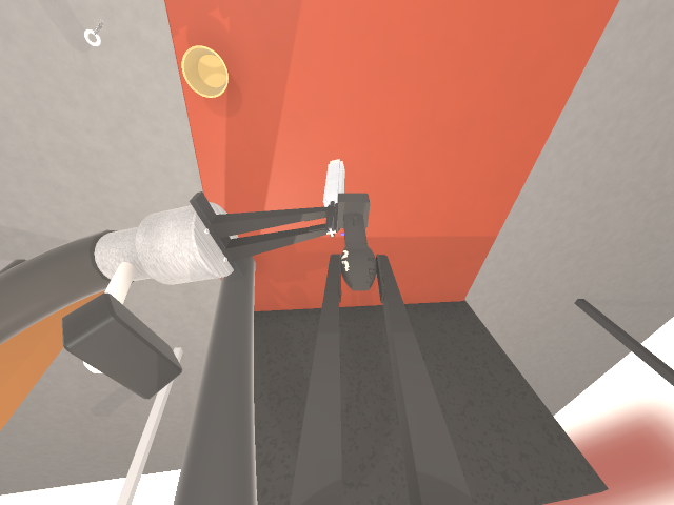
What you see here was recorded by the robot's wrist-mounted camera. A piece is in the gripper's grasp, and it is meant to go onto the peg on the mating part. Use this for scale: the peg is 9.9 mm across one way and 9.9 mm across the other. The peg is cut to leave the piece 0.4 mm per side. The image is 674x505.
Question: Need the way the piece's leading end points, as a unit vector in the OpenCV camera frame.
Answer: [0.00, -0.68, 0.73]
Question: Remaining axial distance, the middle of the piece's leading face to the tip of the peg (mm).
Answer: 5.3 mm
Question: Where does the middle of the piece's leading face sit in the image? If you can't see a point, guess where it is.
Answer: (352, 206)
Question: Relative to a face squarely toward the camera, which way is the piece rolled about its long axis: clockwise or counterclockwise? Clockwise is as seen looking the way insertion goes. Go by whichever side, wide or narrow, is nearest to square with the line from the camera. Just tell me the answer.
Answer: Clockwise
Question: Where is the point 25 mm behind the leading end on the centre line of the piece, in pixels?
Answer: (354, 226)
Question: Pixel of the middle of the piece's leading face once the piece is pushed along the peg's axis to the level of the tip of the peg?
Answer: (352, 202)
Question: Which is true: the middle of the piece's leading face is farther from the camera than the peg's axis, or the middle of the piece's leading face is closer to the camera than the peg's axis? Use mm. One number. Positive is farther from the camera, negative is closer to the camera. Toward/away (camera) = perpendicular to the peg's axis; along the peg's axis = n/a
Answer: -28.2
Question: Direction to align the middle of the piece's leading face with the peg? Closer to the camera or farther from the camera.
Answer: Farther
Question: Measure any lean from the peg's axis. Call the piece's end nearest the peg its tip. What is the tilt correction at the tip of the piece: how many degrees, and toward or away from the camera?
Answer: 2° away from the camera
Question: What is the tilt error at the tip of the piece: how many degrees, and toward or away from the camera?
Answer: 2° toward the camera
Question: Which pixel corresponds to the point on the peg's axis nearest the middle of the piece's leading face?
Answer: (330, 236)
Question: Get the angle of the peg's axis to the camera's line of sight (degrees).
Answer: 35
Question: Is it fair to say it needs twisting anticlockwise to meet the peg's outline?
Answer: Yes
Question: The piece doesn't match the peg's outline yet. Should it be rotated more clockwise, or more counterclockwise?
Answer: It should be rotated more counterclockwise.
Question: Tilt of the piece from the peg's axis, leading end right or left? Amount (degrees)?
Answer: 3° left
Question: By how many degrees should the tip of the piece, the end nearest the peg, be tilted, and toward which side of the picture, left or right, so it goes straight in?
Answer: 3° to the right
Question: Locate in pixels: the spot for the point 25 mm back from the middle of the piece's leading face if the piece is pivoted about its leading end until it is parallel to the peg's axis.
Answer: (352, 224)
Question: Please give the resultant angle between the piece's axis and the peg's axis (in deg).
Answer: 3
